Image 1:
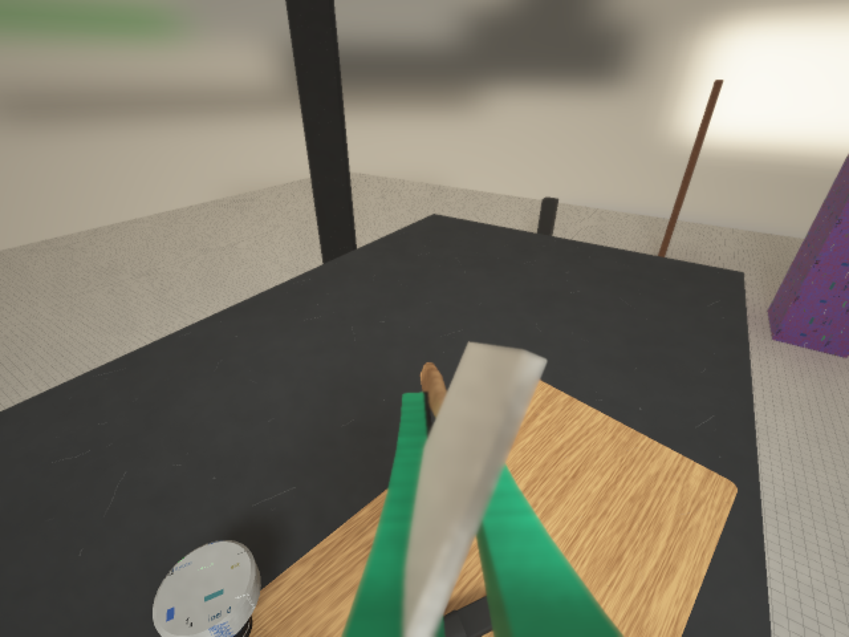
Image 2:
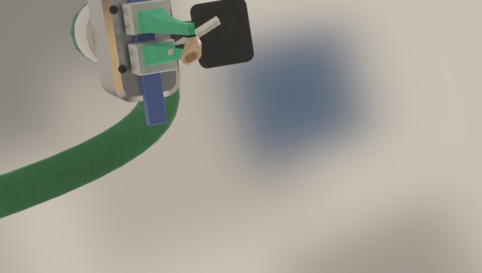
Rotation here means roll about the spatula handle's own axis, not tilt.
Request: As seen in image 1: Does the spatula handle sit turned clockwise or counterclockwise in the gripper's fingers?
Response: Clockwise

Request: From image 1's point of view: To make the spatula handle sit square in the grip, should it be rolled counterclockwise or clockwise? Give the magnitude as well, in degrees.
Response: Counterclockwise, 26°

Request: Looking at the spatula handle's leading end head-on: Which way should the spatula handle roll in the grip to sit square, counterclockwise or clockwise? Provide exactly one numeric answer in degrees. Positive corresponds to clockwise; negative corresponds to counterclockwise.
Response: 26
